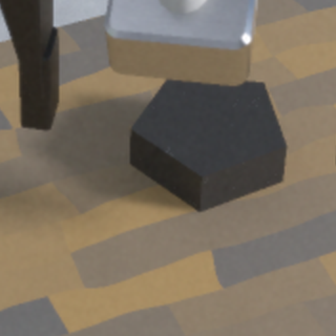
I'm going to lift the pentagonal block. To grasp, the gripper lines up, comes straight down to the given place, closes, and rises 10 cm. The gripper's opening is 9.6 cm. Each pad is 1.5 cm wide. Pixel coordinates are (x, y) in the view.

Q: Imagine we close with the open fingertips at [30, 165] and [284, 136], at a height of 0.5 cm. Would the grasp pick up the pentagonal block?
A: Yes.
